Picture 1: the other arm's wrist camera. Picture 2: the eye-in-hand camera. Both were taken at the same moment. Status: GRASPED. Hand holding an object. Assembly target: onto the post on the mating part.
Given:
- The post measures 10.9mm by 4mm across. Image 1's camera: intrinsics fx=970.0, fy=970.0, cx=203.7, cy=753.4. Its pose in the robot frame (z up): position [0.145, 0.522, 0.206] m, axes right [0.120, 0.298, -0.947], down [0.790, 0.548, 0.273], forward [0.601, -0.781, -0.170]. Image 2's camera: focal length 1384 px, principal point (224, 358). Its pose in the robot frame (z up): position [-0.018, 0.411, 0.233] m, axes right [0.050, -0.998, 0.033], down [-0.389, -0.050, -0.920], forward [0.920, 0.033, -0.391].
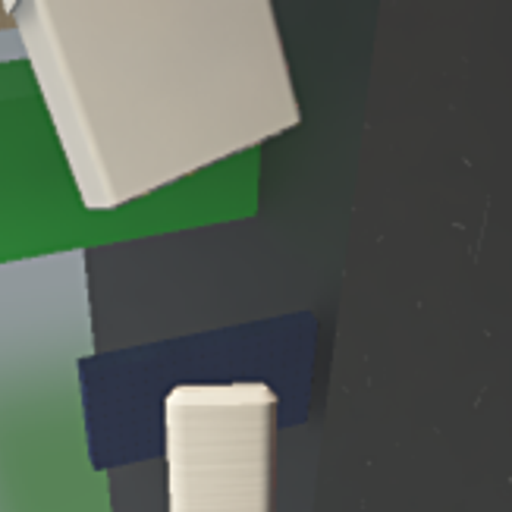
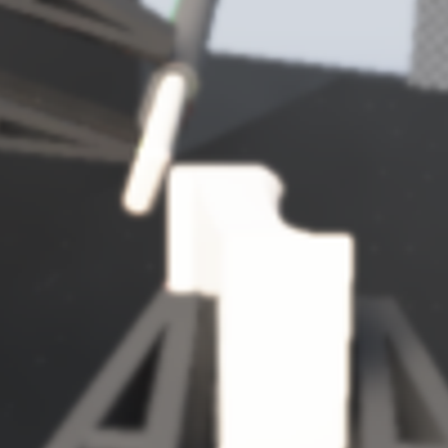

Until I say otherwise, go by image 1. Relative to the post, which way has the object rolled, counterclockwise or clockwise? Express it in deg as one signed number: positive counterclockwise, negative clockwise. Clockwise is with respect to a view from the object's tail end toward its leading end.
18

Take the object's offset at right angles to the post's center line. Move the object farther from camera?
No

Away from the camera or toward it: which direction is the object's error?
Away from the camera.

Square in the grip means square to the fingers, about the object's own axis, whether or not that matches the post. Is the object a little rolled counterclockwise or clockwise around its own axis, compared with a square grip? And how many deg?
1° counterclockwise
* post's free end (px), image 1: (221, 388)
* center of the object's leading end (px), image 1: (190, 168)
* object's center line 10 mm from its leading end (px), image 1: (151, 47)
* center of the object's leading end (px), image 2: (217, 242)
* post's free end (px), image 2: (146, 183)
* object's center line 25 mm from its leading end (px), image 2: (228, 267)
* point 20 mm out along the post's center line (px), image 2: (130, 240)
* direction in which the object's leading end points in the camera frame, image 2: [-0.05, -0.19, 0.98]
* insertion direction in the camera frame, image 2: [0.05, -0.48, 0.88]
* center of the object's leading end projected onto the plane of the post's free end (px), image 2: (224, 192)
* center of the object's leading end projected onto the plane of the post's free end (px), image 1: (195, 360)

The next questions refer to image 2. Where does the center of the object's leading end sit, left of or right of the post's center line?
right

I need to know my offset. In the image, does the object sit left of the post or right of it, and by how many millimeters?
Right of it, 11 mm
